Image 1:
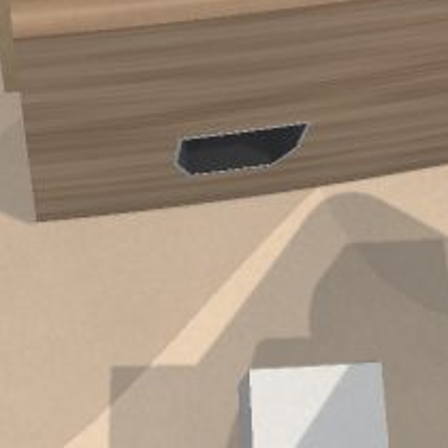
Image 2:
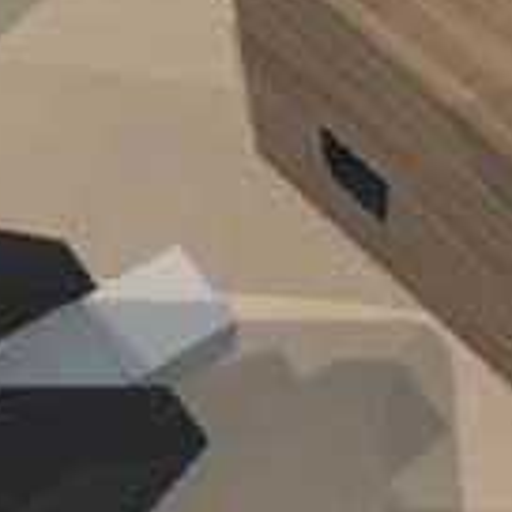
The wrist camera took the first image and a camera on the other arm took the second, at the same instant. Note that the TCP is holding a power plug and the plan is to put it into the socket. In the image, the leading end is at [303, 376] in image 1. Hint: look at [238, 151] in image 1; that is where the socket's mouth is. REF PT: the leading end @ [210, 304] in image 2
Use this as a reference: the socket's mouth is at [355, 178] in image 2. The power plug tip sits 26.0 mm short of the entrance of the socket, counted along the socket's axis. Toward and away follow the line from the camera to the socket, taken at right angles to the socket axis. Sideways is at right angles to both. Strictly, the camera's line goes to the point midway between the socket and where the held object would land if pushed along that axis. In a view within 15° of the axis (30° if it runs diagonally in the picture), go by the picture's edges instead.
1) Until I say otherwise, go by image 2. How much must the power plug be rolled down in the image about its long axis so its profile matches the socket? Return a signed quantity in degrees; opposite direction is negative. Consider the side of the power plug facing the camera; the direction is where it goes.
-2
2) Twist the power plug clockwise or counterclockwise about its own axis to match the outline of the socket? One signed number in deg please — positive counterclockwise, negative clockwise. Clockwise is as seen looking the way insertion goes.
+2
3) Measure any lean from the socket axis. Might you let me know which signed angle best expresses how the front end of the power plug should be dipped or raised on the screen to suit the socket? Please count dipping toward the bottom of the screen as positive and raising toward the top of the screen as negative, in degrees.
-7°
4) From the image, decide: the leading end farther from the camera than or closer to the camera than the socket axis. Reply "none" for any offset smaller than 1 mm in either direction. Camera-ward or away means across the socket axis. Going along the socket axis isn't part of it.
Closer
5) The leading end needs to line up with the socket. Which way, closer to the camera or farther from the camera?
Farther
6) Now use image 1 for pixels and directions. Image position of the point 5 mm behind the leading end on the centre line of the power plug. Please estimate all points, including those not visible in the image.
[306, 423]
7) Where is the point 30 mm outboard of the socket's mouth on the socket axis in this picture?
[285, 419]
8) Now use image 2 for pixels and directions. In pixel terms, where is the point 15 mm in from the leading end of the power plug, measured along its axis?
[102, 368]
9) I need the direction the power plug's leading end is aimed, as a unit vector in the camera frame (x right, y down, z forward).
[0.76, -0.43, 0.48]
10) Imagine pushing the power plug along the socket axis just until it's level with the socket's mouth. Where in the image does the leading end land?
[366, 182]
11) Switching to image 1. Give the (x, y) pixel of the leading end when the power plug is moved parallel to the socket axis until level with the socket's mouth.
[259, 144]
